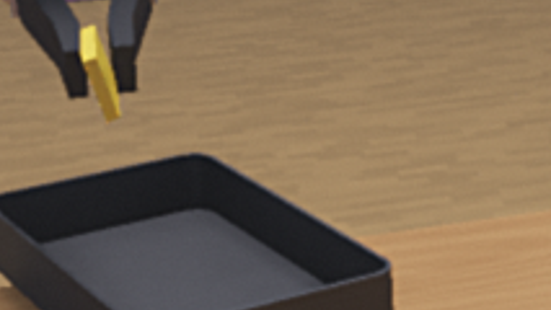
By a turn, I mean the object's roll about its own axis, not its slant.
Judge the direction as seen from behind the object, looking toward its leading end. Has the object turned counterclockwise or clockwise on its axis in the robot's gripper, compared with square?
clockwise

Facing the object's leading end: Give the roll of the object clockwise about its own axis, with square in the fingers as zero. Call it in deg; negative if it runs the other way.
-15

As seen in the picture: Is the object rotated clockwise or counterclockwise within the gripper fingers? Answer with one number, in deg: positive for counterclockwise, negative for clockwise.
+15
